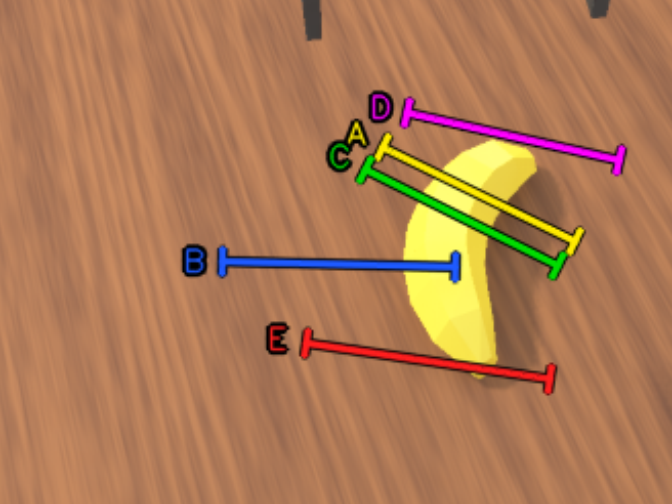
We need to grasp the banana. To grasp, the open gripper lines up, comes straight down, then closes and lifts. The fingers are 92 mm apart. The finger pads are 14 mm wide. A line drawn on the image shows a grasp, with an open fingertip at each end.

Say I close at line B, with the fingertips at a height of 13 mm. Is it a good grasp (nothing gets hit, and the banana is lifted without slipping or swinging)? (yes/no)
no
